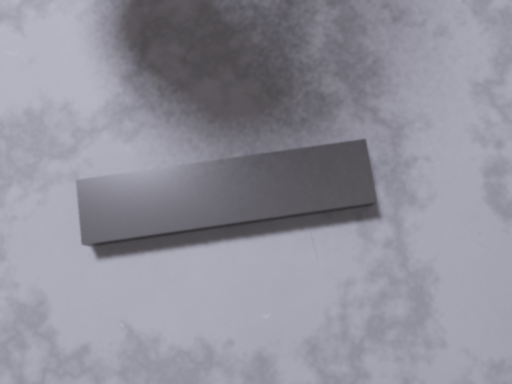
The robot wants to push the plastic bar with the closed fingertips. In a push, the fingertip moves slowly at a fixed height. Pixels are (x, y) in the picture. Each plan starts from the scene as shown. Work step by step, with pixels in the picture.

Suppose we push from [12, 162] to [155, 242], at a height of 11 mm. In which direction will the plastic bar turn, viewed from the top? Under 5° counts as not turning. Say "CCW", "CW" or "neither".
Center of mass: [226, 193]
Looking along the push, its line passes 46 mm right of the center of mass.
Pushing on the right turns it counterclockwise.
Answer: CCW

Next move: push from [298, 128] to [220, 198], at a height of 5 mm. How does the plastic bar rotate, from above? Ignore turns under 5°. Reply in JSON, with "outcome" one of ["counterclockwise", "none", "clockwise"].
Center of mass: [226, 193]
Looking along the push, its line passes 1 mm right of the center of mass.
The fingertip meets that side 56° from head-on, so it slides along it, and the force ends up left of the center of mass.
That turns it clockwise.
Answer: {"outcome": "clockwise"}

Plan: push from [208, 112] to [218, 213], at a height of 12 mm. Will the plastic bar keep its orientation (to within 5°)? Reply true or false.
Center of mass: [226, 193]
Looking along the push, its line passes 6 mm right of the center of mass.
Pushing on the right turns it counterclockwise.
Answer: false

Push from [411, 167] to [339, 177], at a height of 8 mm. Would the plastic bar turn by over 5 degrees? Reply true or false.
Center of mass: [226, 193]
The line of the push goes through the center of mass.
That leaves almost no lever to turn it.
Answer: false

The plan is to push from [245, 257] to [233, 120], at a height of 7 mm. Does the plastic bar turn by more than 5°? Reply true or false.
Center of mass: [226, 193]
Looking along the push, its line passes 8 mm right of the center of mass.
Pushing on the right turns it counterclockwise.
Answer: true

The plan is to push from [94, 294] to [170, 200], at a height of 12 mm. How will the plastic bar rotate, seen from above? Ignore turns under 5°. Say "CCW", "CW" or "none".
Center of mass: [226, 193]
Looking along the push, its line passes 24 mm left of the center of mass.
Pushing on the left turns it clockwise.
Answer: CW
